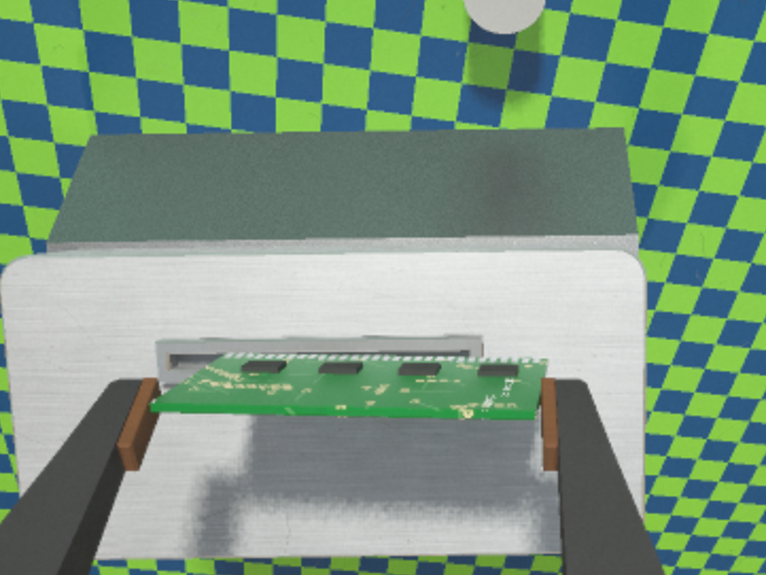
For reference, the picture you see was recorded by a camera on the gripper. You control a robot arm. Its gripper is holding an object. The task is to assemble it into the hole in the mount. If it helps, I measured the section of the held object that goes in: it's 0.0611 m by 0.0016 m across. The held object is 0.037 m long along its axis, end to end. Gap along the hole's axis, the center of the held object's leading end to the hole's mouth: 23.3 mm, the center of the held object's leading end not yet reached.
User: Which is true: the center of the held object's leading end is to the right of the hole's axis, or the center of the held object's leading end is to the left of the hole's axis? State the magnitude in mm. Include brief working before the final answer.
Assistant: Leading end at [385, 359], hole at [319, 360]
Gap along the axis ≈ 23.3 mm
Pushed straight in, it lands at [397, 344]
Its miss has a component of 79.2 px to the right
Scale that way ≈ 4.78 px/mm
Offset = 79.2 / 4.78 = 16.6 mm
=> 16.6 mm right
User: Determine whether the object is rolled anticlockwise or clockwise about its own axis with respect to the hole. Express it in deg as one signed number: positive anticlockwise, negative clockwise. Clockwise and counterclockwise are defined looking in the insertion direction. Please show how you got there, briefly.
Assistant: Across its leading end, its midline runs from [232, 357] to [542, 362]
Matched to the hole, that would run from [232, 359] to [542, 360]
So it's rolled about 1° clockwise
=> -1
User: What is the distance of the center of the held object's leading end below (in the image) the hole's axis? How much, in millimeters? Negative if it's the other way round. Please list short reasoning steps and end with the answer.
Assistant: Leading end at [385, 359], hole at [319, 360]
Gap along the axis ≈ 23.3 mm
Pushed straight in, it lands at [397, 344]
Its miss has a component of 16.2 px toward the top of the picture
Scale that way ≈ 4.75 px/mm
Offset = 16.2 / 4.75 = 3.4 mm
=> -3.4
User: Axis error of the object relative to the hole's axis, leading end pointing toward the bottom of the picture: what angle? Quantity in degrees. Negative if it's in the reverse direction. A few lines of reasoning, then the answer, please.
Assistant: Leading end at [385, 359]
30 mm back along its center line: [349, 400]
If it were straight, that would be at [365, 385]
The difference has a component of 15.2 px toward the bottom of the picture
At about 6.11 px/mm, that's 15.2 / 6.11 = 2.5 mm
Its back end leans asin(2.5 / 30) = 5° that way, so its leading end points toward the top of the picture
=> -5
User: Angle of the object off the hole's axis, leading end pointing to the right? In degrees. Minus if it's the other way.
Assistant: 5
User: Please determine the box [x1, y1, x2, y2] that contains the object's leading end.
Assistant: [232, 353, 542, 366]
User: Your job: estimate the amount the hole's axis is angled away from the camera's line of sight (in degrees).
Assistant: 13
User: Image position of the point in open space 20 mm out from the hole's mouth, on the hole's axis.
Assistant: [301, 374]
